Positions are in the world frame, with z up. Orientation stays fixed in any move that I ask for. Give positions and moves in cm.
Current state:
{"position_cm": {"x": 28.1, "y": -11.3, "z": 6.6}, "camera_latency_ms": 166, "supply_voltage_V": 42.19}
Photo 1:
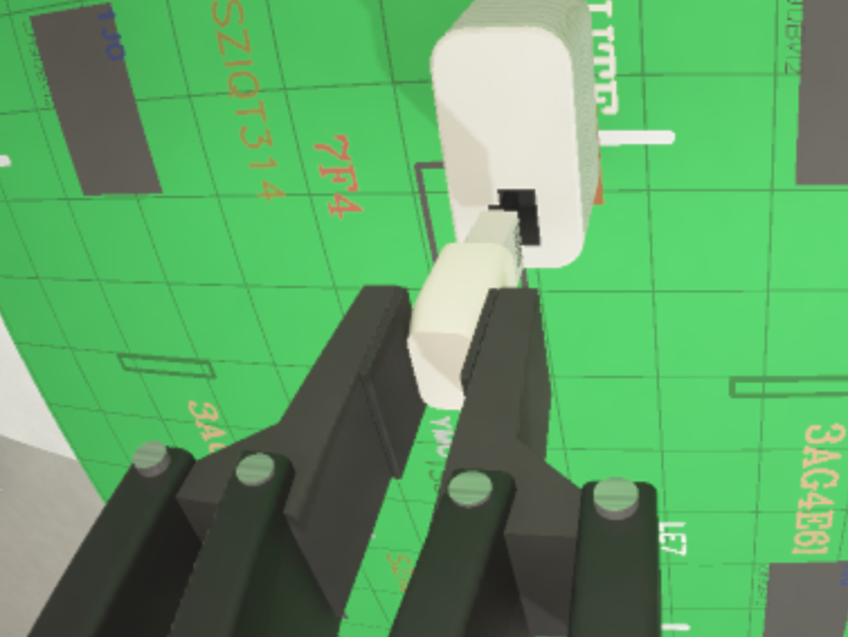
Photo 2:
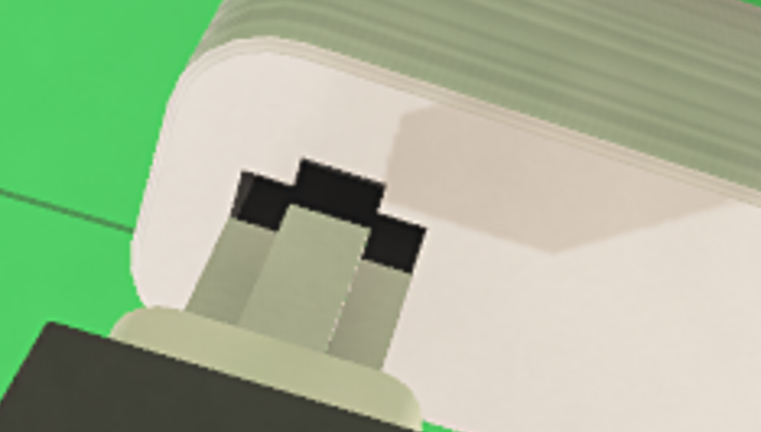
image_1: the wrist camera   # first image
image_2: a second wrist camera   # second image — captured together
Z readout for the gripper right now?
6.6
